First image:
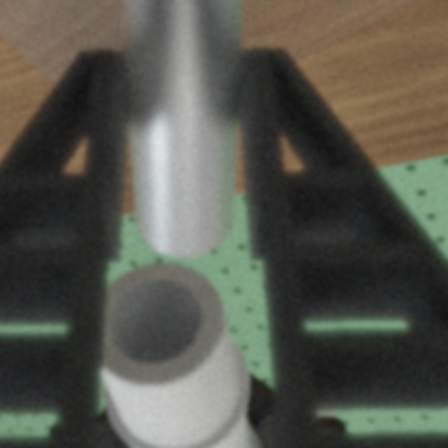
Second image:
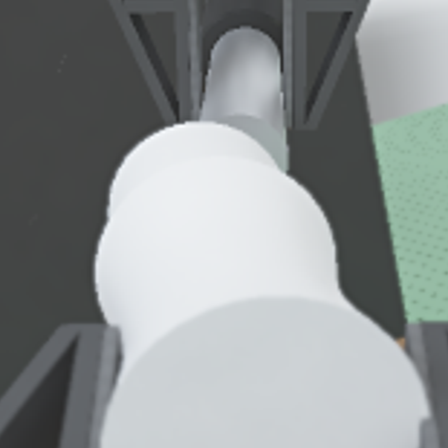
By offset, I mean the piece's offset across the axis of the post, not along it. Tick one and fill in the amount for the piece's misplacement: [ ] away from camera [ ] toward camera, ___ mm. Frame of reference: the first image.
Toward camera, 1.1 mm
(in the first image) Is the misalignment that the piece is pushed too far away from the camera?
No
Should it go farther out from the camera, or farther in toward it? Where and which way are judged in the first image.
Farther out from the camera, 1.1 mm.
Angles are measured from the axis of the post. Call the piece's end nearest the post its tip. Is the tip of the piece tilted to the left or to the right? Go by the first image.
The tip is tilted to the left.
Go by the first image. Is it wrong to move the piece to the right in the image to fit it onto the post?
No
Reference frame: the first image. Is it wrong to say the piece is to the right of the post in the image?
Yes
